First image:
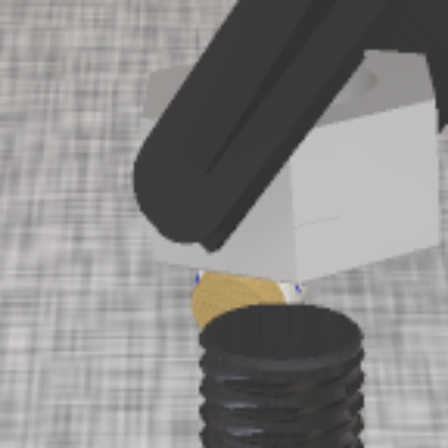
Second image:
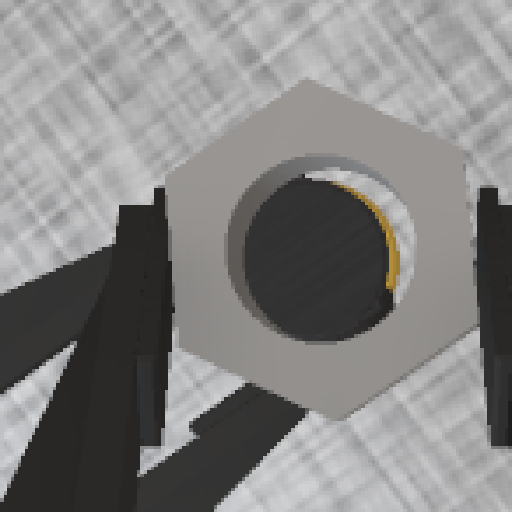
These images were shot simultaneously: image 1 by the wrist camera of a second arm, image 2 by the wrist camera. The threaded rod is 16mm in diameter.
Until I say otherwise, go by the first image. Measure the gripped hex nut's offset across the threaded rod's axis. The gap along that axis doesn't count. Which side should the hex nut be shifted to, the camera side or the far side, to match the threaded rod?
The camera side, 2.2 mm.

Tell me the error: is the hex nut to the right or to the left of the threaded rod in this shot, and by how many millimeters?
To the right, 1.4 millimeters

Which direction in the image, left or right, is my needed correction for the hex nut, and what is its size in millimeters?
Left, 1.4 mm

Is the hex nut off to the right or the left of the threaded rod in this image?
The right

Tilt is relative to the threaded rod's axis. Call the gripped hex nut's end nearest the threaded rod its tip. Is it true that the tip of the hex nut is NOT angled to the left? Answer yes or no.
yes
